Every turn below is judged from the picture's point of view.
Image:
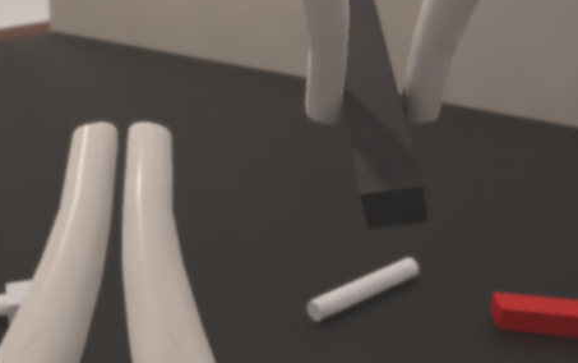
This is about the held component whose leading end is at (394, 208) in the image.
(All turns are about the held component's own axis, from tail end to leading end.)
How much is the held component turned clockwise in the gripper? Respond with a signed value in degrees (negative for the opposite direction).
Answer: -13.3
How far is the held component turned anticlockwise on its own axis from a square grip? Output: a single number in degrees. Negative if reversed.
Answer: 13.3
